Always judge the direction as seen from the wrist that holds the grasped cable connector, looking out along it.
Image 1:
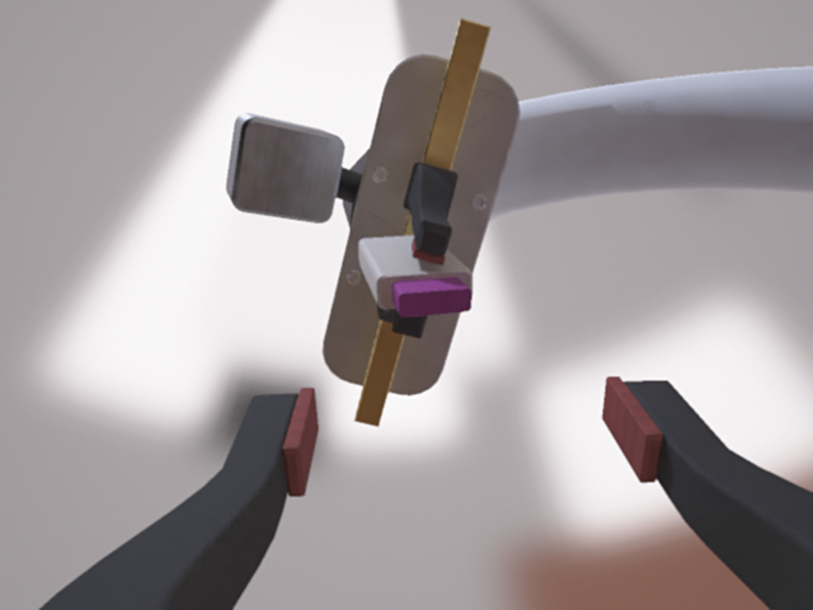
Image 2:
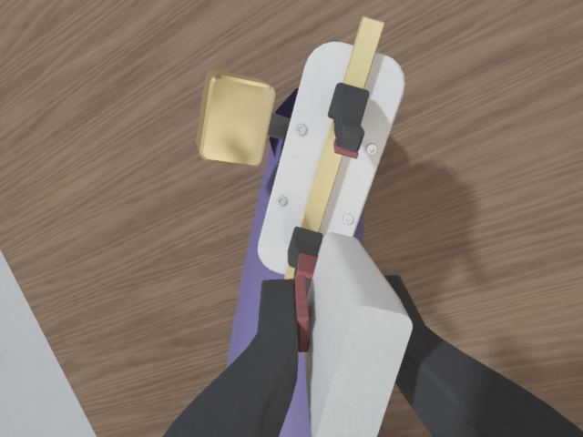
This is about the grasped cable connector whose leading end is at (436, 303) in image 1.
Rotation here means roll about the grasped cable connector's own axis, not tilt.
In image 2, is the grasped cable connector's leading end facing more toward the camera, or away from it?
away
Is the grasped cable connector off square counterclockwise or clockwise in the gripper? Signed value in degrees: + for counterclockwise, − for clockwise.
-16
